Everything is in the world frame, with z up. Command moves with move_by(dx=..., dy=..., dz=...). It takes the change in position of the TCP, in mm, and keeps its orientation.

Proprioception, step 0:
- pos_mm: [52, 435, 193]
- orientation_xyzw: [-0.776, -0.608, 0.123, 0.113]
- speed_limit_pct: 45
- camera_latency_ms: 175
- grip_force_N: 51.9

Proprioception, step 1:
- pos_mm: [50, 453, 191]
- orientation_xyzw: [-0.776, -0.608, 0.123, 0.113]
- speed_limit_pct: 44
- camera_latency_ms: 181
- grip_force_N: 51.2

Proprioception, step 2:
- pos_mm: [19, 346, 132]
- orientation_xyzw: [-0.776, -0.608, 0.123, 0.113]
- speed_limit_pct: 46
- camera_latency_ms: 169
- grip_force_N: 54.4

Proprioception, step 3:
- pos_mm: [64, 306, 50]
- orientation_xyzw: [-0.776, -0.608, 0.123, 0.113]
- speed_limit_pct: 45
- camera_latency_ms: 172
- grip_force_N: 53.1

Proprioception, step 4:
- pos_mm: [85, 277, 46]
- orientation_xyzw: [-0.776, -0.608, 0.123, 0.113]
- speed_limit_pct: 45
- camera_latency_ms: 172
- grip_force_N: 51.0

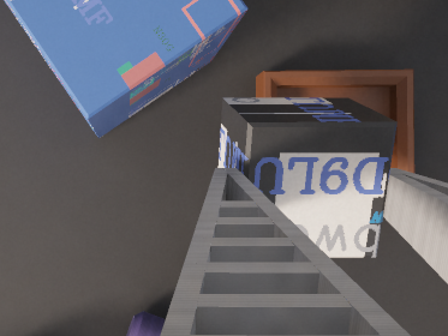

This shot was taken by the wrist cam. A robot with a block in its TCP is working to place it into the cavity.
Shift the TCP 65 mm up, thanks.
move_by(dx=0, dy=0, dz=65)
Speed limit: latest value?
45%
